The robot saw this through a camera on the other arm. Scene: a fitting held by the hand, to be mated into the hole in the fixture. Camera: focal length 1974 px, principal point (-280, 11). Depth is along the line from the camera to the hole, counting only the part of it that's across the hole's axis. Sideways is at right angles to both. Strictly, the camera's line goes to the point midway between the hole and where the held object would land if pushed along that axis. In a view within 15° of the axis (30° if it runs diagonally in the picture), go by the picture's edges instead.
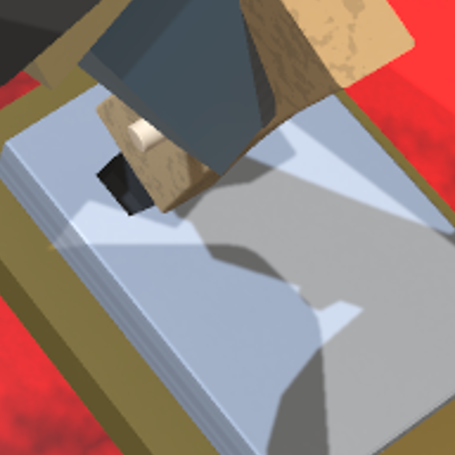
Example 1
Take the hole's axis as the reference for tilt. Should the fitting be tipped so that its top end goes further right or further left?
left
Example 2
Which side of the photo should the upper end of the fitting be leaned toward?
The left.
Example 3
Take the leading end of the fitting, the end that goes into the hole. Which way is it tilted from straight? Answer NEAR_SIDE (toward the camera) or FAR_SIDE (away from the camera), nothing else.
FAR_SIDE
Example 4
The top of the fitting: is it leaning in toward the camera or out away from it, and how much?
In toward the camera, 13 degrees
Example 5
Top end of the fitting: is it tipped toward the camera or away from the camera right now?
toward
